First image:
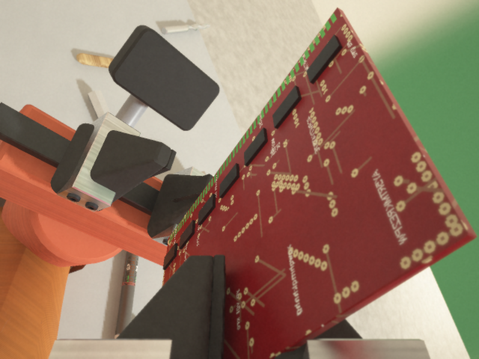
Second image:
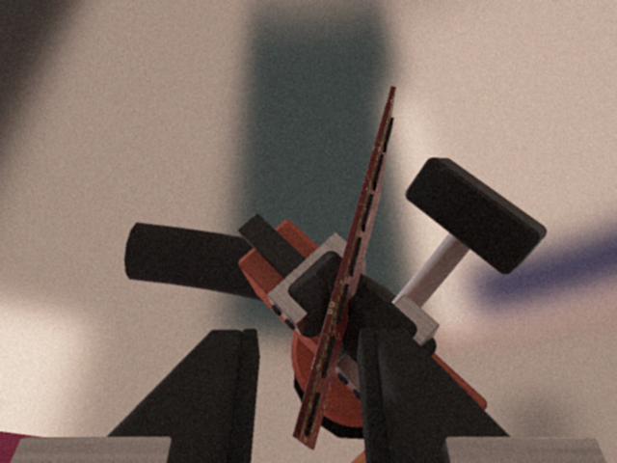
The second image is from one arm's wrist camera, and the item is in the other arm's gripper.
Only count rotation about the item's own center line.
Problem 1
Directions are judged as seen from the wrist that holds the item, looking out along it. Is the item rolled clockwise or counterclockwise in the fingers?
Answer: Clockwise

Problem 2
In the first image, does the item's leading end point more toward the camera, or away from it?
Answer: Away
